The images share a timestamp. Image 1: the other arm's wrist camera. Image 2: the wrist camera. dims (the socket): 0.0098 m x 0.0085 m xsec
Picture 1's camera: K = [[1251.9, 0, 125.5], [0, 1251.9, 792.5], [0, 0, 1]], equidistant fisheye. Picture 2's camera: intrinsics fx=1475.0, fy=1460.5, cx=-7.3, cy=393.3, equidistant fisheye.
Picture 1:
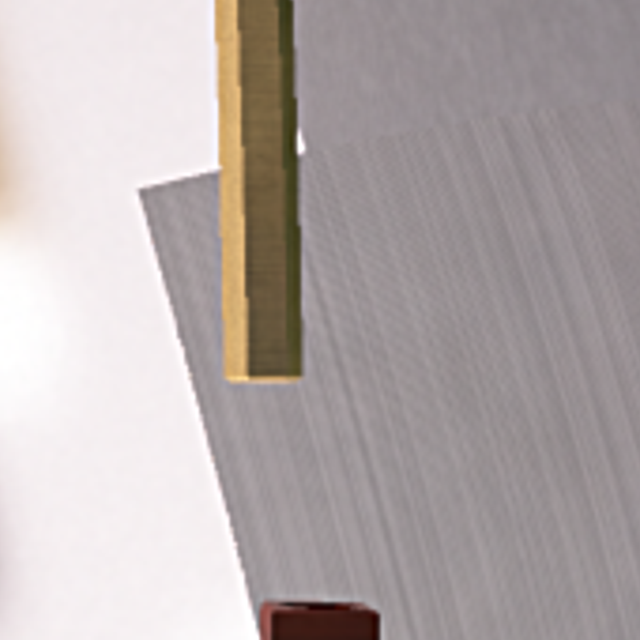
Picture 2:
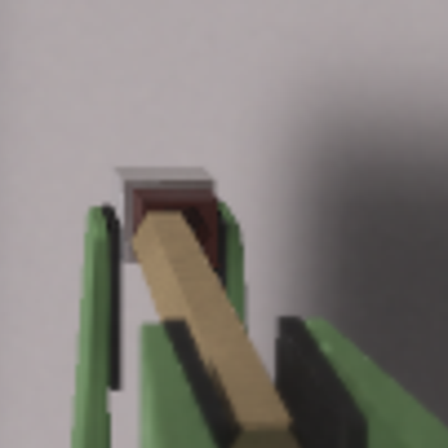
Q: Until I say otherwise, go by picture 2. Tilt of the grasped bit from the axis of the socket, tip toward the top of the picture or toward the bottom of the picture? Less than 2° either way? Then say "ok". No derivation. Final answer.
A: up
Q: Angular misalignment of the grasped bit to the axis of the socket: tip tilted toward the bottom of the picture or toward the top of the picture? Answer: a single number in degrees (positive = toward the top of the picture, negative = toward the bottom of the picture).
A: 3.8
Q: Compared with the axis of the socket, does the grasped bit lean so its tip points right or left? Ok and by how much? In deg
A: 1.3° right
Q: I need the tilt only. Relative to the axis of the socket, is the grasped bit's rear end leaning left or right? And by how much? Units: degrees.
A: 1.3° left
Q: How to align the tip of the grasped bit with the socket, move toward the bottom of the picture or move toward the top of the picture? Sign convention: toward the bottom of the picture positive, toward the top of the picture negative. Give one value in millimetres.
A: 3.9
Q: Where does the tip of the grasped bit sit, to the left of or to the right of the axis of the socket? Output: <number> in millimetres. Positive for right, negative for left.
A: -6.3
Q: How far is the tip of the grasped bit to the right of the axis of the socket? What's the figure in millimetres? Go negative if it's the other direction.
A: -6.3
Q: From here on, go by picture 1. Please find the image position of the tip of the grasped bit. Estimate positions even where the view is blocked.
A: [263, 381]
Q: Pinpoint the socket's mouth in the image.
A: [319, 605]
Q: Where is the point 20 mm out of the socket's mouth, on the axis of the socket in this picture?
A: [321, 430]
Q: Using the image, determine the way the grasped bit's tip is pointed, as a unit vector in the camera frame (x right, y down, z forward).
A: [0.02, 0.95, 0.31]
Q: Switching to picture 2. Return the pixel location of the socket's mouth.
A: [180, 234]
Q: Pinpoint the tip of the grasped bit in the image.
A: [163, 239]
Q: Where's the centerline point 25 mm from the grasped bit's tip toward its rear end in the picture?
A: [186, 290]
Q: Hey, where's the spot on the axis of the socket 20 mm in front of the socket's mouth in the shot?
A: [201, 259]
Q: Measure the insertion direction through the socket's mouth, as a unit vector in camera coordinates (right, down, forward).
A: [-0.02, -0.28, 0.96]
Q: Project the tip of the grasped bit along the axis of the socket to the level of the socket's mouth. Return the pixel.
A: [141, 209]
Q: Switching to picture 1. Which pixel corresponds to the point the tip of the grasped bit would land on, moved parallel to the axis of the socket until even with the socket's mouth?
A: [261, 601]
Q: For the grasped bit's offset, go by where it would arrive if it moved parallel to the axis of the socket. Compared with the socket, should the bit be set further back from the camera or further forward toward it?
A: Further forward
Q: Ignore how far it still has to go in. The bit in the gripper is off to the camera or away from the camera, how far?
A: Away from the camera, 3.2 mm.
